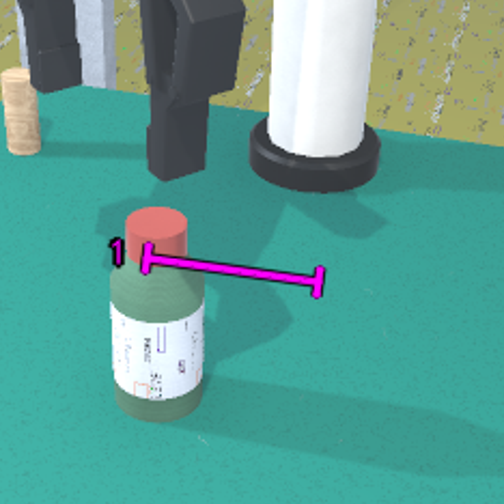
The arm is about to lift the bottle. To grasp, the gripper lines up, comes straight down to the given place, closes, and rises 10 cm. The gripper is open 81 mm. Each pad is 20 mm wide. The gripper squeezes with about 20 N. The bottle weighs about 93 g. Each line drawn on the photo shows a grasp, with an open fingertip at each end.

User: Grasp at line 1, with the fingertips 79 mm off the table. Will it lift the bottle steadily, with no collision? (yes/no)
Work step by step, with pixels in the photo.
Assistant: Open fingertips: (147, 258) and (318, 282)
Way in: a finger hits the bottle at (136, 228).
Answer: no
